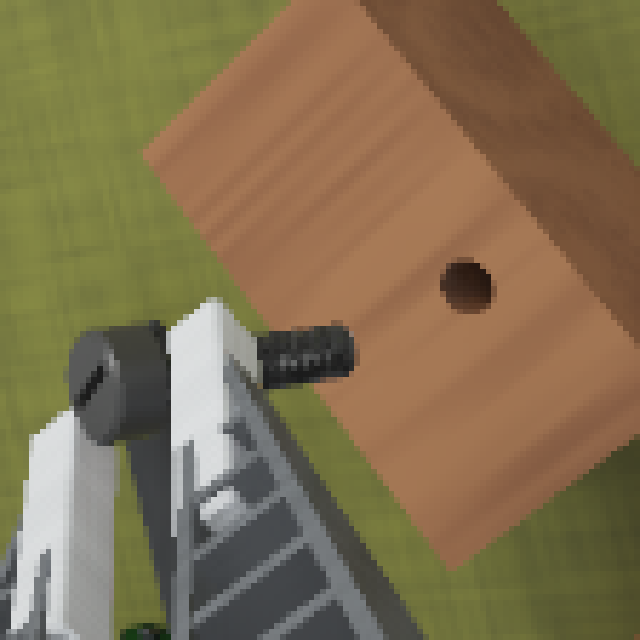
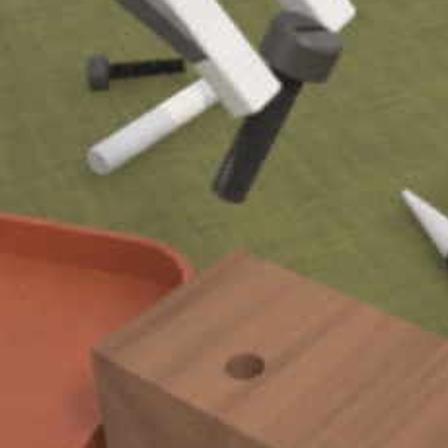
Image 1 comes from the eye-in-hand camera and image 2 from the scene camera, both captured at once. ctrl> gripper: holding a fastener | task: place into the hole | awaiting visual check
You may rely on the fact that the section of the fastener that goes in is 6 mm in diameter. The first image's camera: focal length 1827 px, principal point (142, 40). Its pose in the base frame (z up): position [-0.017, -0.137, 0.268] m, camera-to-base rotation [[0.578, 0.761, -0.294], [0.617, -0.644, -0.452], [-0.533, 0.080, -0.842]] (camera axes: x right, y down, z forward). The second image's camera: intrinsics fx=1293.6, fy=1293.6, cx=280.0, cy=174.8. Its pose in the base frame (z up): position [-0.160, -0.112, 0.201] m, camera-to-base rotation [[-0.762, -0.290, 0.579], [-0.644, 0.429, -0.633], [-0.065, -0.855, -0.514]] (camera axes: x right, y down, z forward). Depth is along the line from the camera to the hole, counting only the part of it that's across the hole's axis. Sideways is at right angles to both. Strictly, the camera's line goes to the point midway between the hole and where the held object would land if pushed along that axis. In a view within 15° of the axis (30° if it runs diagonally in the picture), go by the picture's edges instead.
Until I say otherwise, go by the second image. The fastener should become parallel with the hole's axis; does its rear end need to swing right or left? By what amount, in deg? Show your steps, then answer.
Tip at (227, 193)
30 mm back along its center line: (309, 30)
If it were straight, that would be at (209, 17)
The difference has a component of 98.6 px right
At about 6.86 px/mm, that's 98.6 / 6.86 = 14.4 mm
Its rear end leans asin(14.4 / 30) = 29° that way, so its tip points left
=> Left, 29 degrees

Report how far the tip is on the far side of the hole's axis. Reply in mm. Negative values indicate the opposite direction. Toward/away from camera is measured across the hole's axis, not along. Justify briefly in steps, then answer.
The second image: tip at (227, 193), hole at (244, 366)
The first image: tip at (342, 350), hole at (467, 287)
Let g be the gap along the axis, d the offset away from the second image's camera, and s the offset to the right in the second image
s ≈ 0.0 mm
In the second image it looks 26.9 mm out along the axis: 0.78 g + 0.63 d = 26.9
In the first image it looks 0.0 mm across the axis (down is positive): 0.84 d - 0.55 s = 0.0
Solving: g = 34.5 mm, d = 0.0 mm
=> 0.0

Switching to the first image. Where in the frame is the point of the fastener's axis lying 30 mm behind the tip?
(92, 388)

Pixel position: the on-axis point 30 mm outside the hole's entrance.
(361, 340)

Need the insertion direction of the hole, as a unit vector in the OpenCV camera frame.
[0.53, -0.08, 0.84]

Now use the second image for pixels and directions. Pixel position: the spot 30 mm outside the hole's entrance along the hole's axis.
(229, 218)

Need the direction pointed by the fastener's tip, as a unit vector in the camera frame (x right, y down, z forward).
[-0.42, 0.80, 0.42]

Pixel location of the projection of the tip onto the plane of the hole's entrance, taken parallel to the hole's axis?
(245, 366)

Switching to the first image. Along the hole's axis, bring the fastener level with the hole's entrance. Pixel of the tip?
(467, 287)

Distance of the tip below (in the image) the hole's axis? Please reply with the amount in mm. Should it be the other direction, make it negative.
0.0
